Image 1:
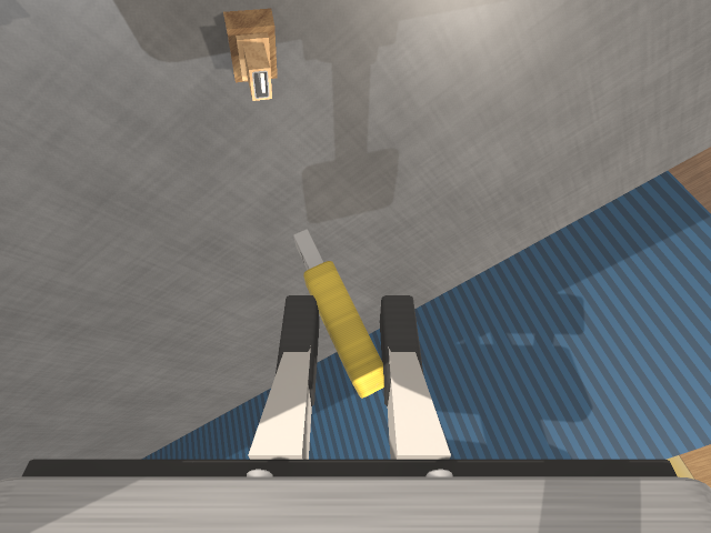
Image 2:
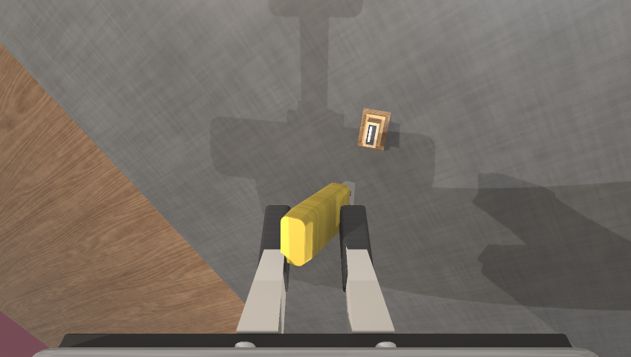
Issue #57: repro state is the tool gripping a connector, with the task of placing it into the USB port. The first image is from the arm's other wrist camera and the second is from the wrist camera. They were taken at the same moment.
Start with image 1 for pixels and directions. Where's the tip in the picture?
[301, 238]

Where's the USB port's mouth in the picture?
[261, 85]

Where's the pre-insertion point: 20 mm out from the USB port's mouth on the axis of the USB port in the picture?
[271, 126]

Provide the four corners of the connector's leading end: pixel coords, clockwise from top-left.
[292, 234], [307, 228], [309, 242], [296, 247]

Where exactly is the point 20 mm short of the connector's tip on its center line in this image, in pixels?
[329, 296]

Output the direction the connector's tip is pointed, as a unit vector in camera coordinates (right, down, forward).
[-0.44, -0.86, 0.25]

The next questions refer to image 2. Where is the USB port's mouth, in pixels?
[371, 135]

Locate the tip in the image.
[349, 195]

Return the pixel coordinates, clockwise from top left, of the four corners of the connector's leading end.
[345, 180], [355, 182], [353, 209], [343, 207]

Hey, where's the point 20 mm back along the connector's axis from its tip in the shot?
[330, 210]

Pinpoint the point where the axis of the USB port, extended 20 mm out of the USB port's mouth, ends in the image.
[367, 143]

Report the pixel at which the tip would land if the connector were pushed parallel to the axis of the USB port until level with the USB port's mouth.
[368, 149]

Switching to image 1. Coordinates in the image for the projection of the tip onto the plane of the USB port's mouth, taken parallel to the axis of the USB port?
[259, 65]

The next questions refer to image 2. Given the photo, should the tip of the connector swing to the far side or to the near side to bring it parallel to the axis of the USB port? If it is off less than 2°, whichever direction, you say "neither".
neither

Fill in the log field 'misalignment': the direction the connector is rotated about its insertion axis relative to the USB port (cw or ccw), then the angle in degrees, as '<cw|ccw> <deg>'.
ccw 6

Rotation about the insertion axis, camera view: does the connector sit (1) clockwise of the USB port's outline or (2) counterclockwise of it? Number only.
2

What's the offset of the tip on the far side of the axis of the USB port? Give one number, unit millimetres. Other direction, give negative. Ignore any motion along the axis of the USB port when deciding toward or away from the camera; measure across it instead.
8.8

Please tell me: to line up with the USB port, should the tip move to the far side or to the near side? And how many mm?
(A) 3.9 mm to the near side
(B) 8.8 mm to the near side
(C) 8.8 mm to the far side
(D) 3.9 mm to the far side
B
